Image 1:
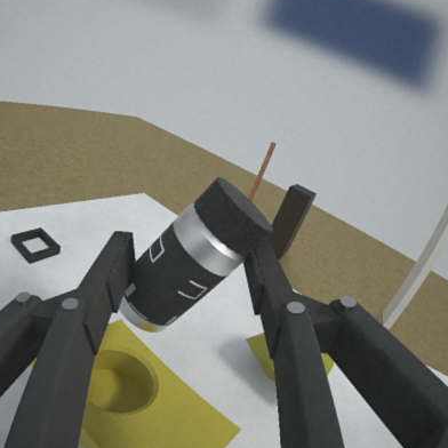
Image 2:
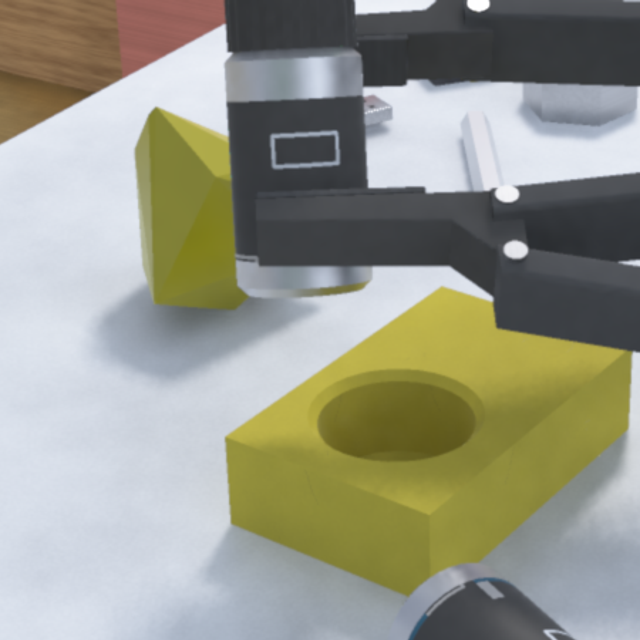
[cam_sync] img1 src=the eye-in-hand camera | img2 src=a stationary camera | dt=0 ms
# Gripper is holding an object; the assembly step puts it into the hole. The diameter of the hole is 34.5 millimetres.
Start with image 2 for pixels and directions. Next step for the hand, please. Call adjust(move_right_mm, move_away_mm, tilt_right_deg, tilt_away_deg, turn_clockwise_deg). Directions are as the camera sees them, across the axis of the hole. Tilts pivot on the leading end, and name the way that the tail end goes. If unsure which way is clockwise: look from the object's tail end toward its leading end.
adjust(18.4, 0.0, 1, -22, 0)
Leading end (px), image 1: (139, 306)
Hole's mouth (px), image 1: (116, 377)
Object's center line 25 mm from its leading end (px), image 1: (177, 271)
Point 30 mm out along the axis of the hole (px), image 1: (129, 338)
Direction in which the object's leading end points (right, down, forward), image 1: [-0.66, 0.71, 0.22]
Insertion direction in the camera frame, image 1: [-0.34, 0.89, 0.29]
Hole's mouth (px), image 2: (396, 413)
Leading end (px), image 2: (305, 290)
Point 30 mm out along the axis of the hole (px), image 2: (394, 291)
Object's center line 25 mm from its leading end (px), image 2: (299, 170)
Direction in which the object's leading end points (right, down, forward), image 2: [0.05, 0.99, 0.13]
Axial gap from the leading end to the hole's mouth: 30.6 mm
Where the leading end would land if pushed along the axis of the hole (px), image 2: (311, 416)
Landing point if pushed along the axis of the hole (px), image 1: (125, 348)
